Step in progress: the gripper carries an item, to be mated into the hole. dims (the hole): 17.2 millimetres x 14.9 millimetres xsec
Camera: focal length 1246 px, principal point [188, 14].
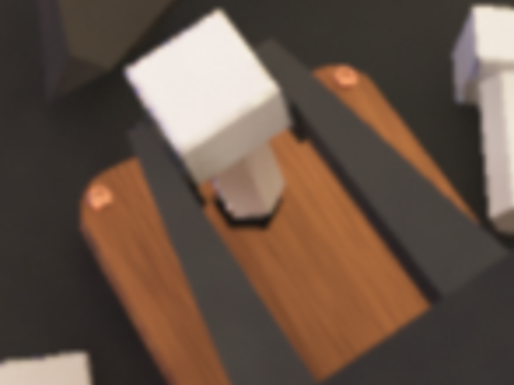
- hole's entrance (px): [246, 200]
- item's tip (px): [251, 187]
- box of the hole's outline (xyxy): [212, 170, 281, 230]
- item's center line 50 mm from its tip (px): [204, 88]
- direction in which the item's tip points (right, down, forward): [0.22, 0.49, 0.84]
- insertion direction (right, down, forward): [-0.07, 0.57, 0.82]
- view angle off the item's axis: 24.2 degrees
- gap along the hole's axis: 9 mm
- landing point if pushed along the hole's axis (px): [246, 204]
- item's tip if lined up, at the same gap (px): [251, 182]

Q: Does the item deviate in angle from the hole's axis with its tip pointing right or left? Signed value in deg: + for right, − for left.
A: 15.2

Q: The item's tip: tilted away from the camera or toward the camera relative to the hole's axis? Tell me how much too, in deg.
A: away, 8.7 degrees

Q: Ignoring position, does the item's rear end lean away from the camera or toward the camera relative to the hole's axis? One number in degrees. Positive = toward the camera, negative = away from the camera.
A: 8.7
